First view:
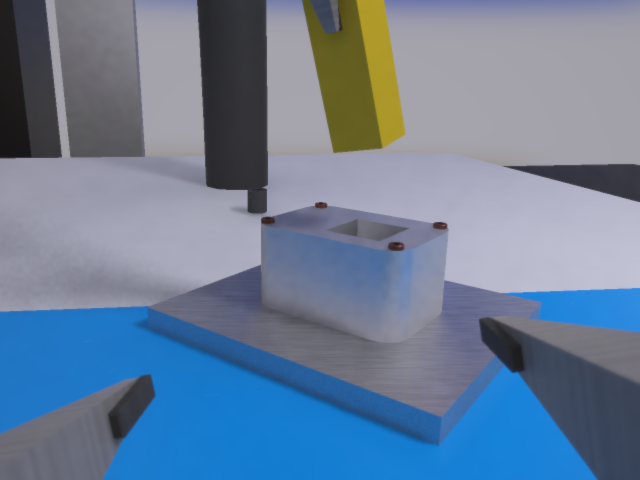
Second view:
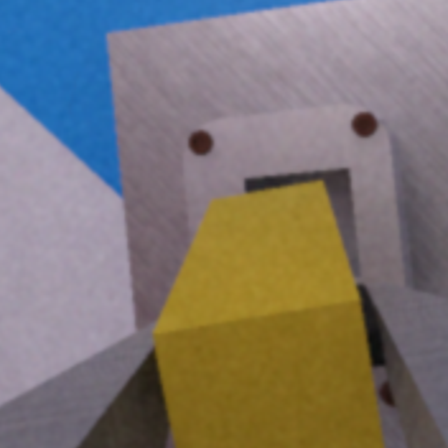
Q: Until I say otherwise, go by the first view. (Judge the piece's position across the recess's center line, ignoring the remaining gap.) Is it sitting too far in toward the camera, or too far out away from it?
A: Too far in toward the camera
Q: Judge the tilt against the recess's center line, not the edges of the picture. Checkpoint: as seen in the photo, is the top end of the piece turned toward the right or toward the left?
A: left
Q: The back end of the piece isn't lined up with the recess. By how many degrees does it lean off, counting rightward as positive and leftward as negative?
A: -12.8°
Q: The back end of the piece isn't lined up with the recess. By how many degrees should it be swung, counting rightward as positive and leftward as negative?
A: +12.8°
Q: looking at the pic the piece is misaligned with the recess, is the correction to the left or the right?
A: to the right
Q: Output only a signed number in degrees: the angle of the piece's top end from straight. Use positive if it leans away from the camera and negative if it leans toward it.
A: -4.9
